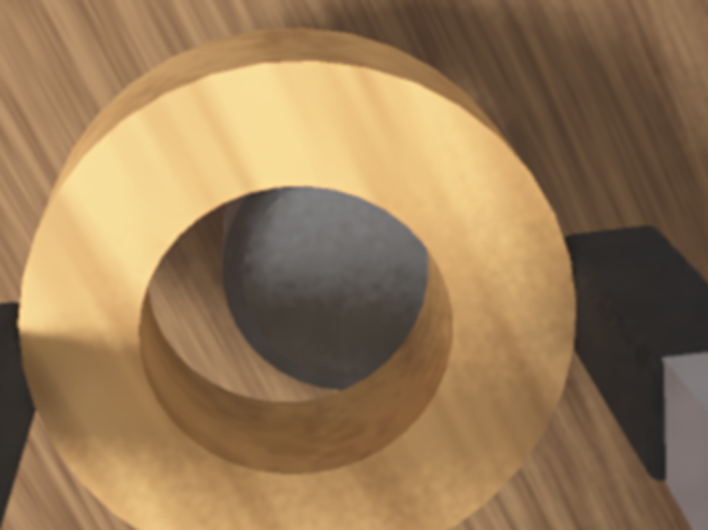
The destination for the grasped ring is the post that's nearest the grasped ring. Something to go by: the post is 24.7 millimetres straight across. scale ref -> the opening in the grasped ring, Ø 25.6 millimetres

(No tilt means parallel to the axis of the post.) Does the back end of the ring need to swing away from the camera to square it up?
No
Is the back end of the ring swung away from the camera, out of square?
Yes
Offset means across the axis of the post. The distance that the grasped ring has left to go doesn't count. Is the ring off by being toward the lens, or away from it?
Toward the lens, 2.8 mm.
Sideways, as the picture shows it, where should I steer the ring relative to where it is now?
Further right
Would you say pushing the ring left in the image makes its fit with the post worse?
Yes
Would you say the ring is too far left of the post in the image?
Yes
